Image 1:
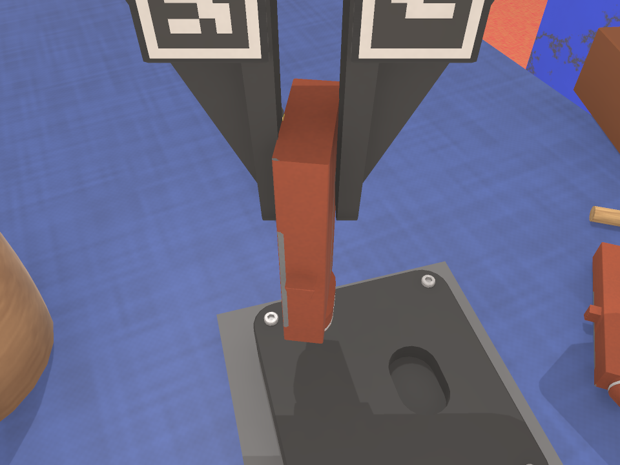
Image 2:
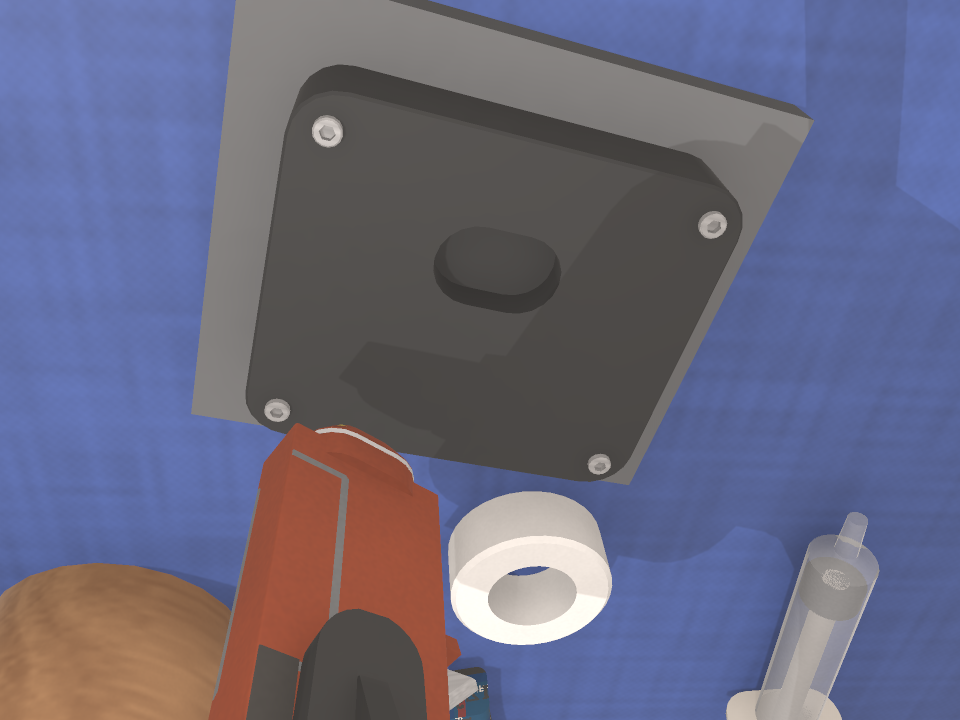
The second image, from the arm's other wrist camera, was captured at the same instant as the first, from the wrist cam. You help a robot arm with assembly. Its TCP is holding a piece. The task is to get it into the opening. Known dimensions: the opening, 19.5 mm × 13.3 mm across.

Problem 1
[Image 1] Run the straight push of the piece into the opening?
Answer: Not yet. Roll the piece 22° anticlockwise, as seen from its tail end. Shift the piece 29.1 mm to the right and 3.8 mm toward the viewer. Then push it straight in.
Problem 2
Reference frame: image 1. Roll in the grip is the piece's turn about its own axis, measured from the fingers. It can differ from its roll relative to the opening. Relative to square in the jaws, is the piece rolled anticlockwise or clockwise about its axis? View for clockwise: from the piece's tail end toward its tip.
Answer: clockwise
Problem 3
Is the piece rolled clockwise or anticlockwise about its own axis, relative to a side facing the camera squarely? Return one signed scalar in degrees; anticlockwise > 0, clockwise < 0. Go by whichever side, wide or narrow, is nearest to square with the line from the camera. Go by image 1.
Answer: -7
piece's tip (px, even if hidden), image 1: (309, 312)
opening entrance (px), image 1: (418, 379)
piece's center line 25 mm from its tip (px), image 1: (309, 246)
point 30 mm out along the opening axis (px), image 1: (438, 314)
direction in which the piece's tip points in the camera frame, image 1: [0.00, 0.68, 0.74]
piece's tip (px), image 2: (355, 453)
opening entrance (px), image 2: (497, 271)
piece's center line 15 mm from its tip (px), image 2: (349, 528)
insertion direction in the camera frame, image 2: [-0.08, -0.56, 0.82]
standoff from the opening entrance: 17.6 mm
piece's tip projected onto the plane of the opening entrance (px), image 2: (360, 381)
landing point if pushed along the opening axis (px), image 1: (310, 349)
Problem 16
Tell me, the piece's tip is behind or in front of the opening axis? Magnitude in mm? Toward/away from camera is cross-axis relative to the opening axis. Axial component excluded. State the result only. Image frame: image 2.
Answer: 19.3 mm behind
